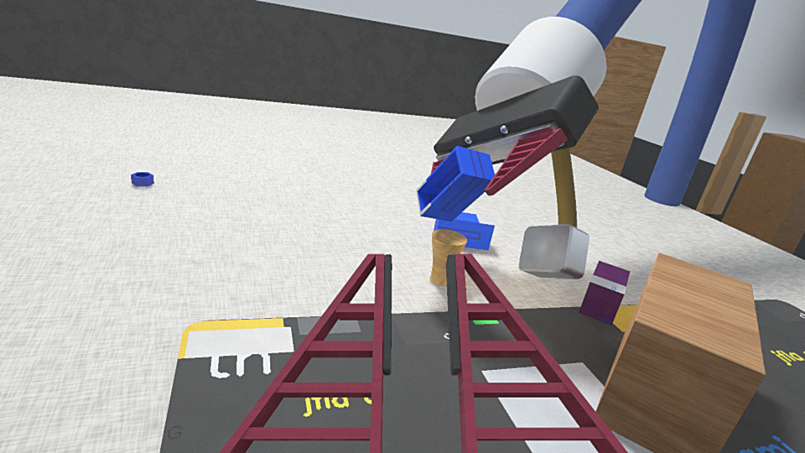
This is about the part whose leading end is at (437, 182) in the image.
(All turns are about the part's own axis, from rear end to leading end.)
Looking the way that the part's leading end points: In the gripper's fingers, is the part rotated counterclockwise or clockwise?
Clockwise
